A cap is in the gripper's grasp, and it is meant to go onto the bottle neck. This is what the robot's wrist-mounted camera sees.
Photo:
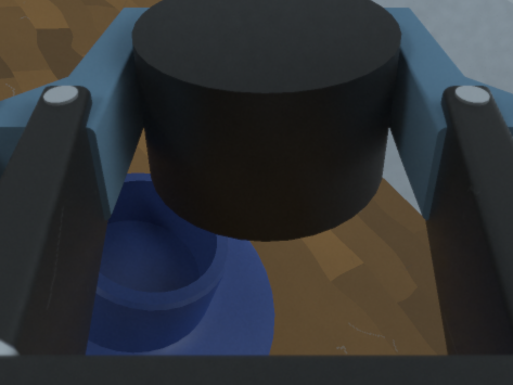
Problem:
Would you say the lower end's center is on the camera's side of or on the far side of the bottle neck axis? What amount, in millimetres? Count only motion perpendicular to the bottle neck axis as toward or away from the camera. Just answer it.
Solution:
4.8 mm to the camera's side
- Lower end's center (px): (266, 153)
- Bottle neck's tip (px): (151, 230)
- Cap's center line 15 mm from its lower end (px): (266, 91)
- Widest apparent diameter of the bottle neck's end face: 163 px
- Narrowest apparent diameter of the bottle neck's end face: 129 px
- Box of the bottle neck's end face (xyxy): [65, 173, 227, 304]
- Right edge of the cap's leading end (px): (383, 166)
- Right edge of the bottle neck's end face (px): (225, 260)
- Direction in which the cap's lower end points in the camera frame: [0.00, 0.88, 0.47]
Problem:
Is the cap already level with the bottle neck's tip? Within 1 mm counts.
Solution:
No
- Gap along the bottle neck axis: 38.4 mm
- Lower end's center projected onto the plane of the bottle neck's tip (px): (212, 271)
